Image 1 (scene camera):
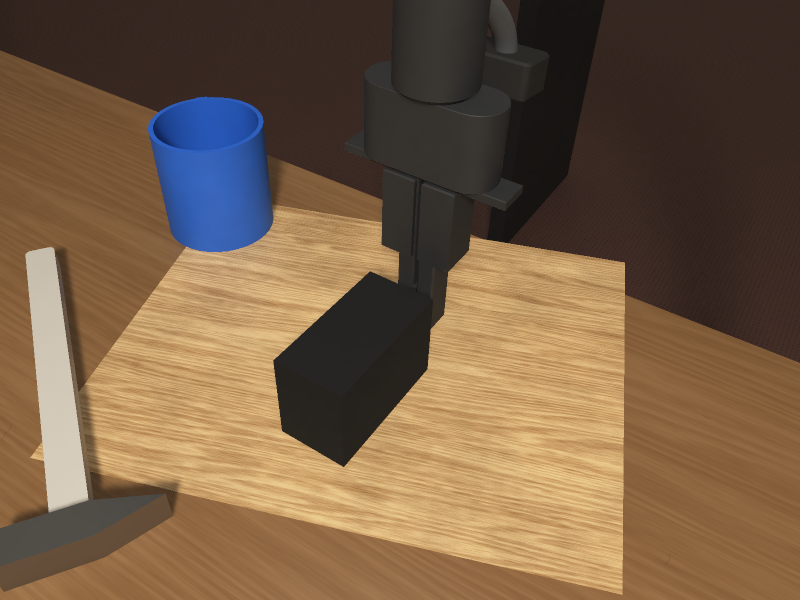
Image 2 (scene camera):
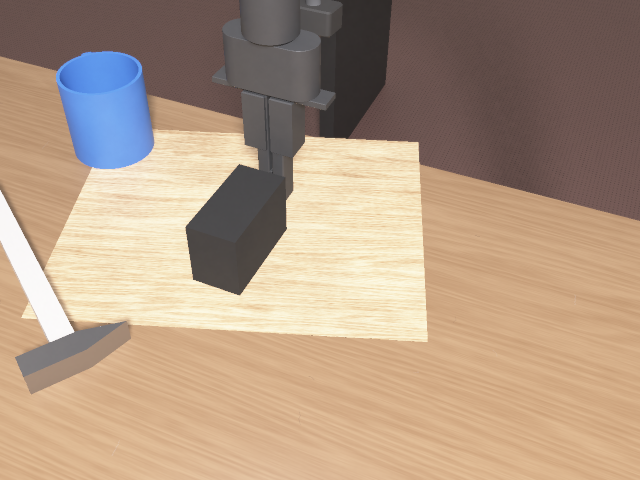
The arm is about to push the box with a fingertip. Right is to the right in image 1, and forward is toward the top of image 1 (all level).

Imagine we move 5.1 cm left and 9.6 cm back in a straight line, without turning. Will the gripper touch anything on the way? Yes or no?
Yes
